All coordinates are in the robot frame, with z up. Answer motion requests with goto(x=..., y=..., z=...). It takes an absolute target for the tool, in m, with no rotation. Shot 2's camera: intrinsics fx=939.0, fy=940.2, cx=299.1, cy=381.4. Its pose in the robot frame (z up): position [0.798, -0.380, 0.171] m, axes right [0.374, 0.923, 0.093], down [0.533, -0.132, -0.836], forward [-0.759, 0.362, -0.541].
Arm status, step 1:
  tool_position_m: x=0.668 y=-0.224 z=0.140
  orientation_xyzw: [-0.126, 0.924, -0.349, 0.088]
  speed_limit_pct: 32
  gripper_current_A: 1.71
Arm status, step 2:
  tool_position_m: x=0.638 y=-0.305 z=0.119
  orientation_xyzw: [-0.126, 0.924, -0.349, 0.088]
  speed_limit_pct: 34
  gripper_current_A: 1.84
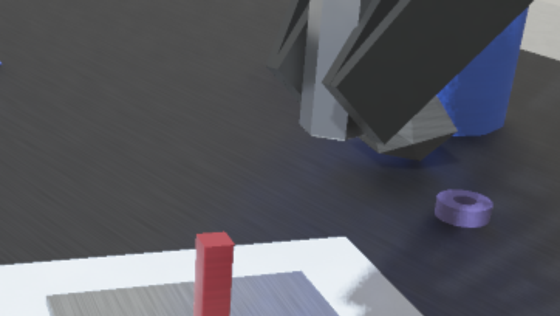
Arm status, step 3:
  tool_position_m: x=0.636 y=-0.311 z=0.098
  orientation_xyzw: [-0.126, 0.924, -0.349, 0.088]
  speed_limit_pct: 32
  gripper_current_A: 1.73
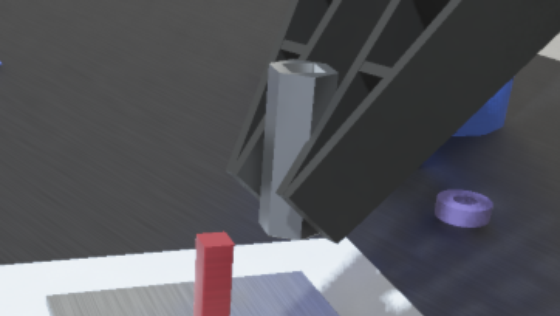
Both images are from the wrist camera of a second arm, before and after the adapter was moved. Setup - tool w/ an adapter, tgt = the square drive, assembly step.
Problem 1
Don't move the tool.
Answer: goto(x=0.636, y=-0.311, z=0.098)
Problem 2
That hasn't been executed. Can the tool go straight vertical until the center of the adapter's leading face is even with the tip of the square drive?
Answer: goto(x=0.636, y=-0.311, z=0.095)
